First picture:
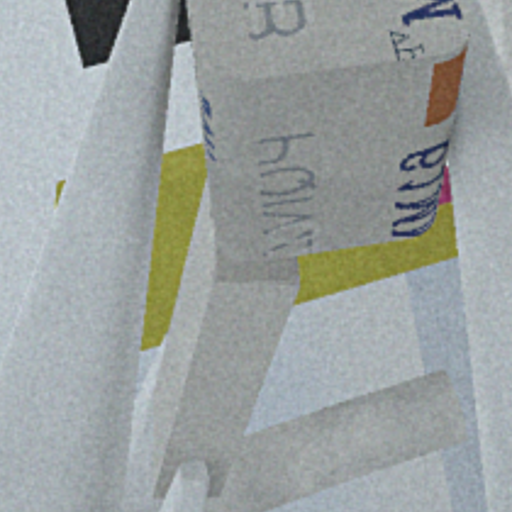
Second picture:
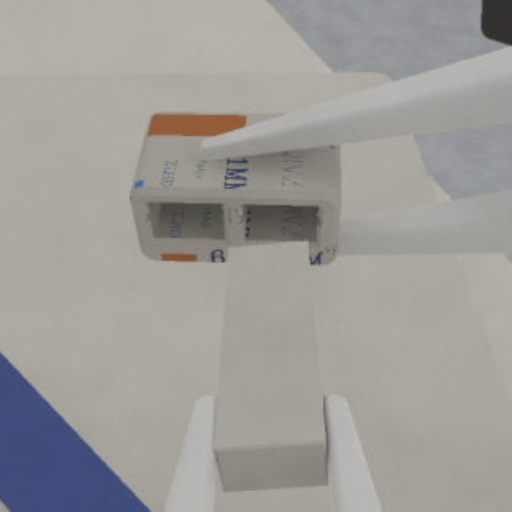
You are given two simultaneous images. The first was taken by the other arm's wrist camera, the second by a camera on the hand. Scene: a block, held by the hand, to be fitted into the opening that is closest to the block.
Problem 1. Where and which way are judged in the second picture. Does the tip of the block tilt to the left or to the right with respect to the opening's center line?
left

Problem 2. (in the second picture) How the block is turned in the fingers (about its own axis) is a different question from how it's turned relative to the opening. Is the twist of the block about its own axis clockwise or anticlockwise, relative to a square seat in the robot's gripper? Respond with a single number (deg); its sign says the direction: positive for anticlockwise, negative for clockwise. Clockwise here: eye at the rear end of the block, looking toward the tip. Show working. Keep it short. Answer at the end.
Across its tip, its midline runs from x=233, y=267 to x=307, y=260
Square in the fingers, that would run from x=232, y=264 to x=307, y=263
So it's rolled about 5° anticlockwise
Final answer: +5

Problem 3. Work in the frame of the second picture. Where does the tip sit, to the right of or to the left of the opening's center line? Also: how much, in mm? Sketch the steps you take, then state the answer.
Tip at x=270, y=264, opening at x=280, y=226
Gap along the axis ≈ 25.3 mm
Pushed straight in, it lands at x=274, y=211
Its miss has a component of 6.9 px to the left
Scale that way ≈ 2.91 px/mm
Offset = 6.9 / 2.91 = 2.4 mm
Final answer: left, 2.4 mm

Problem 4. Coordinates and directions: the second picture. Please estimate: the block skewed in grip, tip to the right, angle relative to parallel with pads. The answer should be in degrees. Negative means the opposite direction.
0

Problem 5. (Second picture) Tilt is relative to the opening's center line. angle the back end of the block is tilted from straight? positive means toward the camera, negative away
+13°

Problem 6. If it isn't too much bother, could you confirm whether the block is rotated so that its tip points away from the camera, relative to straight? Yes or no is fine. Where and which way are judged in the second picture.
Yes

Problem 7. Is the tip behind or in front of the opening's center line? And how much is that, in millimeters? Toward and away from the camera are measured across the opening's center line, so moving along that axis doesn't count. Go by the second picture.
in front, 6.3 mm

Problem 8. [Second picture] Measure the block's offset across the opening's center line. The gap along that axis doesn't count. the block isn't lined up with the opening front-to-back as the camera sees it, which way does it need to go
back, away from the camera

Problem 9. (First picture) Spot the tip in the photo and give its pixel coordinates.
x=253, y=221

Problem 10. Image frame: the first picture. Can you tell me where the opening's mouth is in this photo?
x=291, y=144

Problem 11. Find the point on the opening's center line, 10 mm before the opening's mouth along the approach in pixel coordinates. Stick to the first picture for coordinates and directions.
x=291, y=178

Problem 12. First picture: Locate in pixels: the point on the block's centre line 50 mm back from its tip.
x=210, y=361

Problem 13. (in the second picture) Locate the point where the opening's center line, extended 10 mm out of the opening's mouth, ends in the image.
x=278, y=246

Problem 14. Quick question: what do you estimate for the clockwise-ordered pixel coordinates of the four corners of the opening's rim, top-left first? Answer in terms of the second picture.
x=242, y=207, x=318, y=208, x=316, y=244, x=244, y=242

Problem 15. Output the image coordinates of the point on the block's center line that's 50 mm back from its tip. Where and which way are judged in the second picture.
x=271, y=363

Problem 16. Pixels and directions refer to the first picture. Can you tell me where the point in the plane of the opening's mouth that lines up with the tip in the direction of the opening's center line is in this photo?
x=249, y=140
